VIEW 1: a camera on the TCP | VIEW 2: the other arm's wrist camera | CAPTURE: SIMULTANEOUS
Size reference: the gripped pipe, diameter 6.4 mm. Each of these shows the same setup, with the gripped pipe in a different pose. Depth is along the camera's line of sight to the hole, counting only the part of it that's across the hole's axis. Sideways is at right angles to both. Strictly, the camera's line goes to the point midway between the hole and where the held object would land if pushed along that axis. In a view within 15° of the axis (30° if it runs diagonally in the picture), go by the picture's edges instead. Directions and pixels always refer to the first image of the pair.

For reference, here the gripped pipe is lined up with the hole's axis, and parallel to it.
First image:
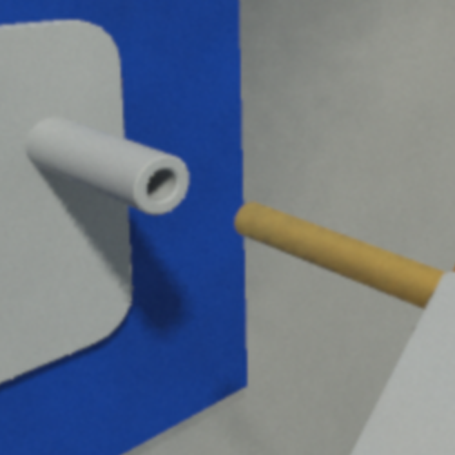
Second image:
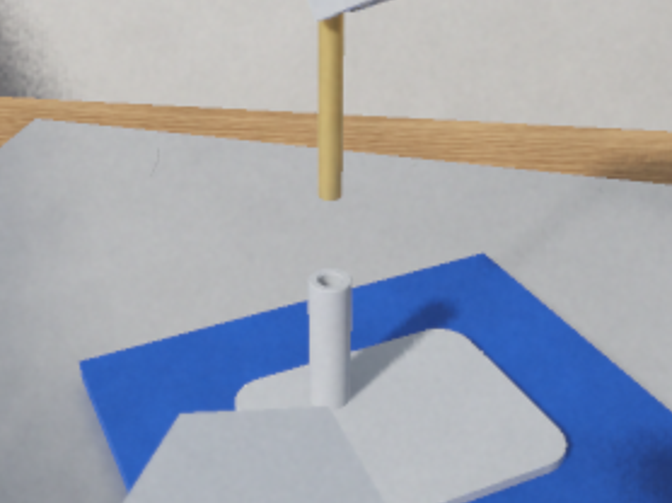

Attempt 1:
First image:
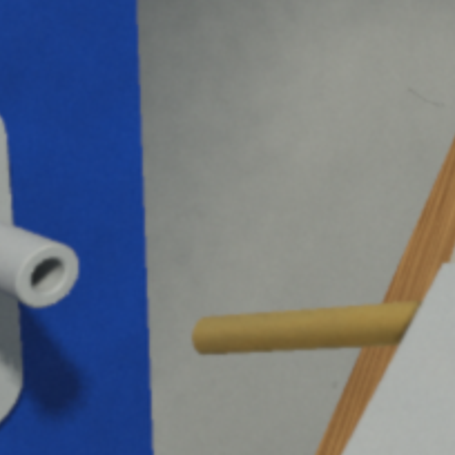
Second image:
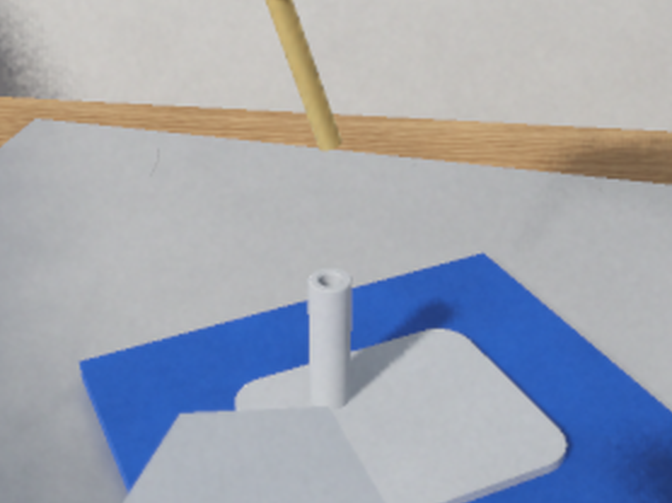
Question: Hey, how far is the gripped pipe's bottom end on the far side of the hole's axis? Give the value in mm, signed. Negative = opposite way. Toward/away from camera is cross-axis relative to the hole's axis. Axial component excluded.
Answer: 3.4
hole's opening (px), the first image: (49, 276)
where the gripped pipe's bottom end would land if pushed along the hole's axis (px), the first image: (65, 278)

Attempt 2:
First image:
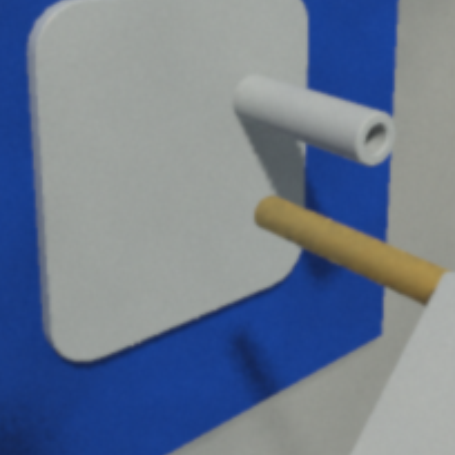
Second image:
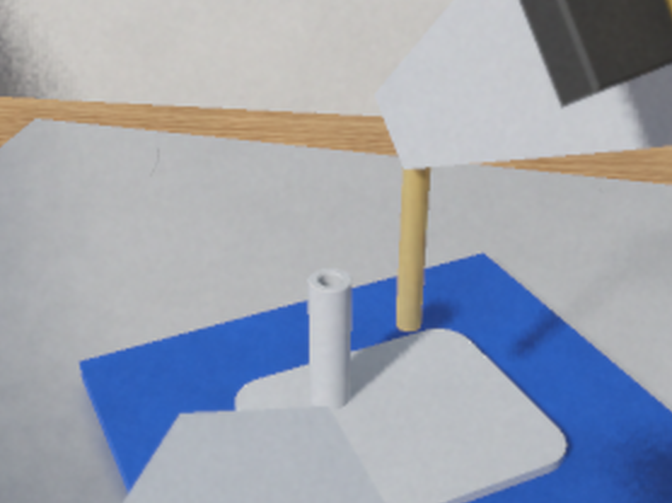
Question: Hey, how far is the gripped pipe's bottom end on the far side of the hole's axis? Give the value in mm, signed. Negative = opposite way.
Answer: -25.0
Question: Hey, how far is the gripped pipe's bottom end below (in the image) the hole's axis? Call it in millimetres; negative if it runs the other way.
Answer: 21.3
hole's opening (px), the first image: (377, 139)
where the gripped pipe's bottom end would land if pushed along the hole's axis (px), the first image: (256, 206)

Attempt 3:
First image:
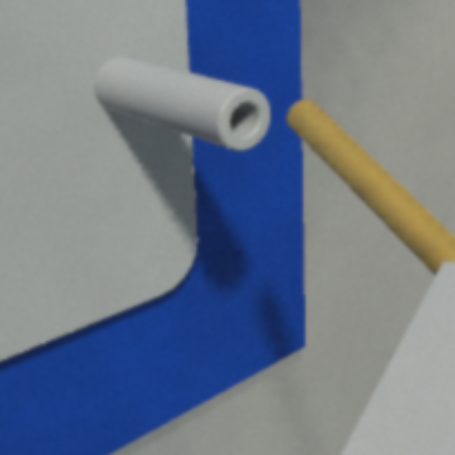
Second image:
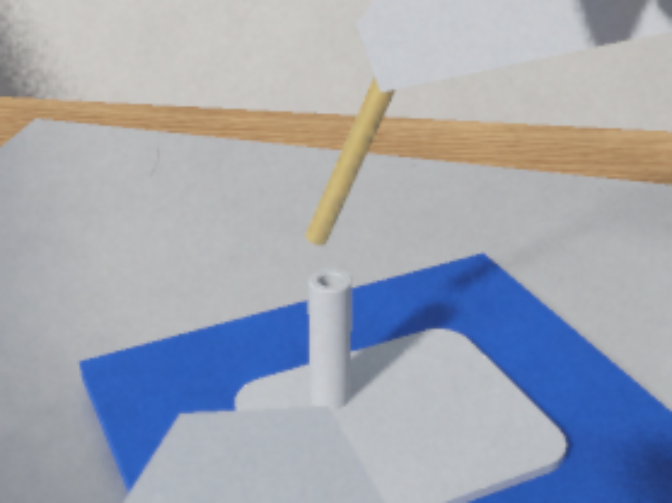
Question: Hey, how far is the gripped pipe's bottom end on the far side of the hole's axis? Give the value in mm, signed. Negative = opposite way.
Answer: 1.7
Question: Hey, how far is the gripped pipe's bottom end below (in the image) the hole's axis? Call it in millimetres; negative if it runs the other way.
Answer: -3.9
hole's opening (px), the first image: (246, 119)
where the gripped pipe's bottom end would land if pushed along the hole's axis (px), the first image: (258, 102)

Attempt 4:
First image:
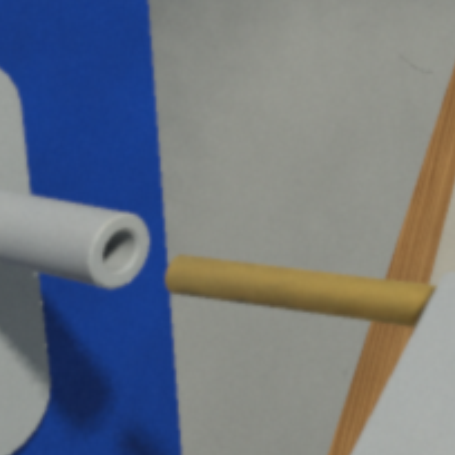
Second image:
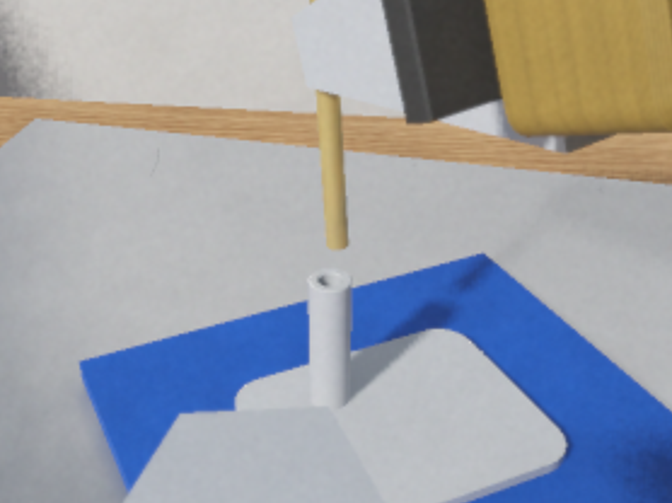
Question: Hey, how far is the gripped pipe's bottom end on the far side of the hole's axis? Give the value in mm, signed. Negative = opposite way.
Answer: 5.1
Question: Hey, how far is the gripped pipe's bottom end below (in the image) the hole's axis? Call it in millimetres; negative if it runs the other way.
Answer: 1.7
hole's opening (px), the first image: (121, 251)
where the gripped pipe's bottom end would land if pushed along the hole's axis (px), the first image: (140, 265)
